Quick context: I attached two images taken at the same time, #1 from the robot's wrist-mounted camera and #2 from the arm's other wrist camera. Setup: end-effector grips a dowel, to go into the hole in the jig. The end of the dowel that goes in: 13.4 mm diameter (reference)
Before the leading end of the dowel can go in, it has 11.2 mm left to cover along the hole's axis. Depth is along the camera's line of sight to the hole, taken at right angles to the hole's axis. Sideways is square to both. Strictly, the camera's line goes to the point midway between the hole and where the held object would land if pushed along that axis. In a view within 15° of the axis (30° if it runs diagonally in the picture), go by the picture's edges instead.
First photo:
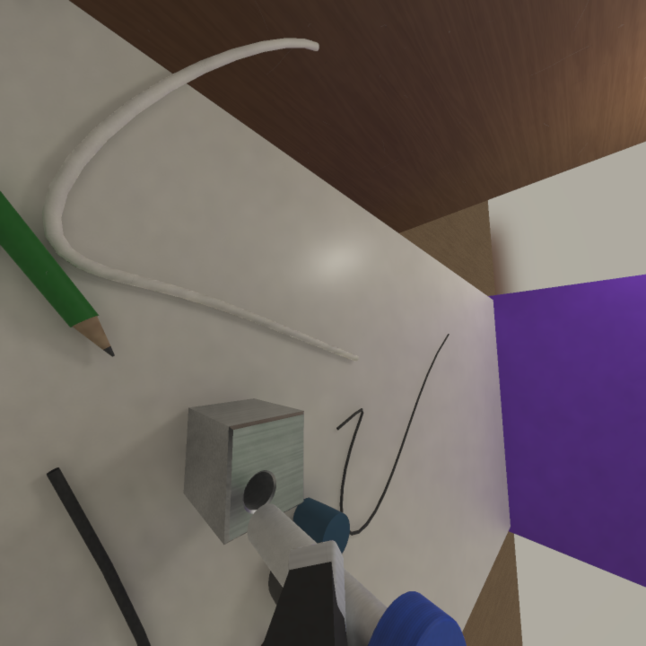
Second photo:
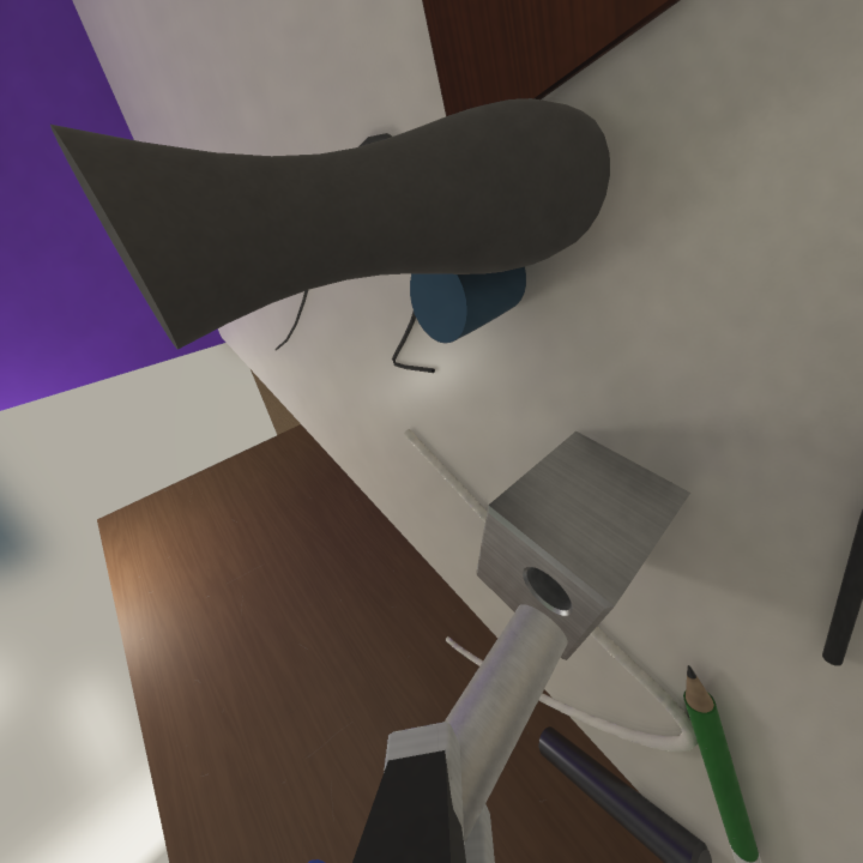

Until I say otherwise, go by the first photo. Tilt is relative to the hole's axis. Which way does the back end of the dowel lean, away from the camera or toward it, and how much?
Toward the camera, 7 degrees.

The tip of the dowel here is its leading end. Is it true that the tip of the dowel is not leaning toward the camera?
Yes

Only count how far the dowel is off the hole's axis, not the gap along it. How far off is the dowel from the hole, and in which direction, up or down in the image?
7.4 mm down

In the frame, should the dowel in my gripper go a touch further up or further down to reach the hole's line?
up
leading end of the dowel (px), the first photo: [264, 524]
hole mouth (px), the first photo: [260, 491]
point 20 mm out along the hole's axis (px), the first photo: [288, 512]
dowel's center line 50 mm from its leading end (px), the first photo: [361, 632]
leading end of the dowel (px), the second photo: [541, 625]
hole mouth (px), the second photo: [546, 590]
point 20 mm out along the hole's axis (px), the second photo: [501, 643]
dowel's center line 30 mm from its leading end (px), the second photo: [470, 747]
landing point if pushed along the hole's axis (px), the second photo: [565, 594]
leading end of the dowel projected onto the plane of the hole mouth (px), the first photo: [249, 511]

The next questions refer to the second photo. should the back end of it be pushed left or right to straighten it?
left

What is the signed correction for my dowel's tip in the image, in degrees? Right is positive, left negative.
7°
